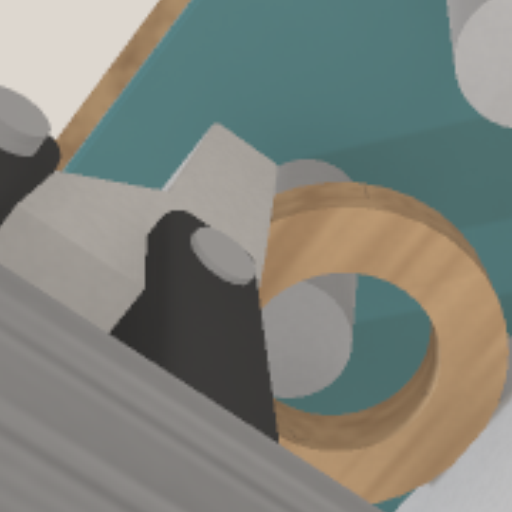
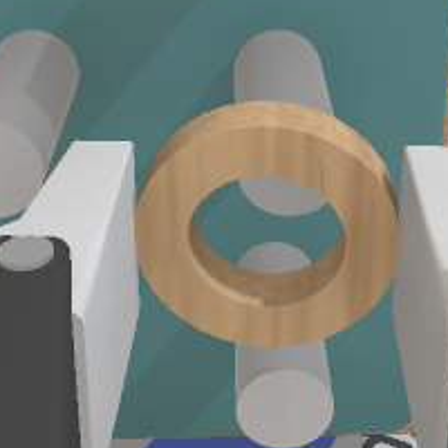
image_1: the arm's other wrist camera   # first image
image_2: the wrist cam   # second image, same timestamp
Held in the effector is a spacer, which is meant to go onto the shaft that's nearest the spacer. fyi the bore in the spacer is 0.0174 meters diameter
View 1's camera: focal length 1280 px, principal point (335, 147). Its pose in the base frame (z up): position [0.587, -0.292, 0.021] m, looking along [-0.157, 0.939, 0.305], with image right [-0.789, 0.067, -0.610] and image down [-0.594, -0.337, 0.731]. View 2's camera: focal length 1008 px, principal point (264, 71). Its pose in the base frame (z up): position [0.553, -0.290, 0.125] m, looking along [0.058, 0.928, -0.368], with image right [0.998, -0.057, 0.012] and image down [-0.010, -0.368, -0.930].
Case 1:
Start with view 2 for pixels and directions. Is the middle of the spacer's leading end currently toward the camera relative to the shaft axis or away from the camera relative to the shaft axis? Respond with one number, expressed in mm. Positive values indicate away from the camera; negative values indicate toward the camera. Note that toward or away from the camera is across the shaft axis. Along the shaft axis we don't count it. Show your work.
View 2: leading end at (268, 212), shaft at (290, 168)
View 1: leading end at (335, 331), shaft at (284, 339)
Let g be the gap along the axis, d the offset away from view 2's camera, and s the offset to the right in view 2
s ≈ -3.0 mm
In view 2 it looks 4.6 mm out along the axis: 0.46 g + 0.89 d + 0.03 s = 4.6
In view 1 it looks -1.5 mm out along the axis: 0.49 g - 0.81 d - 0.31 s = -1.5
Solving: g = 2.0 mm, d = 4.2 mm
Answer: 4.2

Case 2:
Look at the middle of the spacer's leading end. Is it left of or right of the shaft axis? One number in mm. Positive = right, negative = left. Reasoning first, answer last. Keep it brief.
Leading end at (268, 212), shaft at (290, 168)
Gap along the axis ≈ 2.0 mm
Pushed straight on, it lands at (268, 203)
Its miss has a component of 26.4 px left
Scale that way ≈ 8.67 px/mm
Offset = 26.4 / 8.67 = 3.0 mm
Answer: -3.0

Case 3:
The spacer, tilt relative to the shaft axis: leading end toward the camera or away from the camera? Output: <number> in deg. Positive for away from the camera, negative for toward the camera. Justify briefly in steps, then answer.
Leading end at (268, 212)
10 mm back along its center line: (263, 265)
If it were straight, that would be at (272, 259)
The difference has a component of 6.0 px away from the camera
At about 8.16 px/mm, that's 6.0 / 8.16 = 0.7 mm
Its tail end leans asin(0.7 / 10) = 4° that way, so its leading end points toward the camera
Answer: -4

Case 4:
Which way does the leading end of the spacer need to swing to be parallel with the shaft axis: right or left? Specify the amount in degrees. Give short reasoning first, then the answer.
Leading end at (268, 212)
10 mm back along its center line: (263, 265)
If it were straight, that would be at (272, 259)
The difference has a component of 9.8 px left
At about 9.5 px/mm, that's 9.8 / 9.5 = 1.0 mm
Its tail end leans asin(1.0 / 10) = 6° that way, so its leading end points right
Answer: 6° left
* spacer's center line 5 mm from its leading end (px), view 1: (339, 358)
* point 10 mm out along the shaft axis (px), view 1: (274, 396)
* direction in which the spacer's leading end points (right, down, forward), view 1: [-0.08, -0.34, 0.94]
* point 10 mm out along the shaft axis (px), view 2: (296, 211)
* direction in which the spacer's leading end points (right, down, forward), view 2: [0.06, -0.44, 0.89]
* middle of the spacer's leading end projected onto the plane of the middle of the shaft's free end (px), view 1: (336, 321)

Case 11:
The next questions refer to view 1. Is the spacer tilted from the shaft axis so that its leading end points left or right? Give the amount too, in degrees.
7° left

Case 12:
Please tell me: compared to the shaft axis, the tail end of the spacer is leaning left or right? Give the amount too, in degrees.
7° right

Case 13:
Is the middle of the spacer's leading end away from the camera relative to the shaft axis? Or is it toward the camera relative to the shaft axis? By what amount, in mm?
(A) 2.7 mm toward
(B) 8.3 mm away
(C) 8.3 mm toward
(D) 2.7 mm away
A
